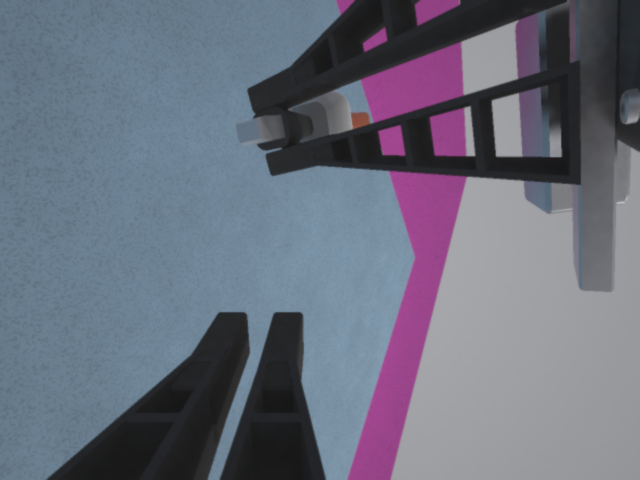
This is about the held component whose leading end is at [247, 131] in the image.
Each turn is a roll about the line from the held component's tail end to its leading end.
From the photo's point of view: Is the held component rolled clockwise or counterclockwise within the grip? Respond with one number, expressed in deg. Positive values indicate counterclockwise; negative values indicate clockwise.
-4.0

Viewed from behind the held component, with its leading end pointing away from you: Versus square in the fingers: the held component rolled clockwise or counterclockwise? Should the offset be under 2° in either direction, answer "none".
counterclockwise
